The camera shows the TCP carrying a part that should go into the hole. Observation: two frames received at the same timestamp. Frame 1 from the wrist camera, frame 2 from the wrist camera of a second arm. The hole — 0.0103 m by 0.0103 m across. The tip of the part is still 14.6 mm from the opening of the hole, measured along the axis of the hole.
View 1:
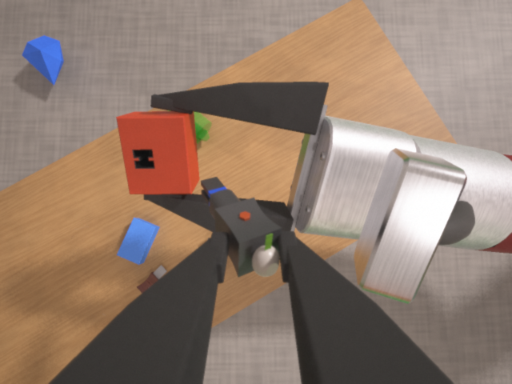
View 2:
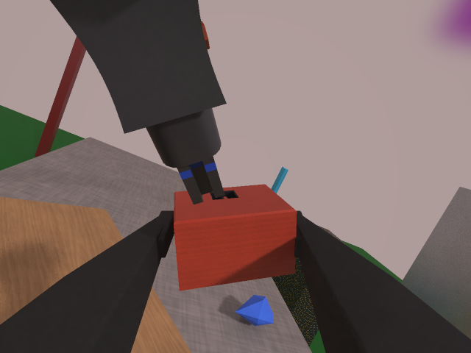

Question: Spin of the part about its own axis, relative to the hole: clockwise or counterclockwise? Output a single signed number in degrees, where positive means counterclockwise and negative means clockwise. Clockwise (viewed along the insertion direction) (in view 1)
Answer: 0
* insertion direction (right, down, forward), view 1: [0.00, -0.36, 0.93]
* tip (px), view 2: (206,189)
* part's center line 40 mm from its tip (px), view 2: (154,50)
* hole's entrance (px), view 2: (223,194)
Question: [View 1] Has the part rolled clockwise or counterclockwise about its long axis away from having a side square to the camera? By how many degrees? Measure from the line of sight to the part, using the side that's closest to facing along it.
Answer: clockwise, 28 deg
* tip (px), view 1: (208,185)
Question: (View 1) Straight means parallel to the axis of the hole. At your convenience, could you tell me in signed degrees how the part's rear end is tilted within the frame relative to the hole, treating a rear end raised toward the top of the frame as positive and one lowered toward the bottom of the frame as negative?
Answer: -14°
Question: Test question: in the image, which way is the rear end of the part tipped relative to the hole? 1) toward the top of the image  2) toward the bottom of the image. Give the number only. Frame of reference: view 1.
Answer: 2
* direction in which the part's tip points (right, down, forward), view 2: [0.16, 0.67, 0.72]
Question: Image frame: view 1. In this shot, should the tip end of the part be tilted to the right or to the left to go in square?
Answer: It should be tilted to the right.
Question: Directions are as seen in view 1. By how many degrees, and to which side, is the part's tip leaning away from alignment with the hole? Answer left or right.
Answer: 30 degrees, left
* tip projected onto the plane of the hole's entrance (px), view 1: (212,176)
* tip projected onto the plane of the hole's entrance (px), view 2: (209,235)
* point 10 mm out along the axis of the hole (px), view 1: (137,164)
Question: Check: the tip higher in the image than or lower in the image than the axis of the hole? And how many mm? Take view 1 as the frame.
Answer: lower, 10.3 mm
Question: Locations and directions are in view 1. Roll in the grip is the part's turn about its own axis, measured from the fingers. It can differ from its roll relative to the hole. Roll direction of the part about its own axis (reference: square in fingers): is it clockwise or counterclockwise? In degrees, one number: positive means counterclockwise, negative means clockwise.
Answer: -4
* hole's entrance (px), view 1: (143,159)
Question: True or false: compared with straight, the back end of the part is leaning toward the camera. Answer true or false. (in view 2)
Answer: true
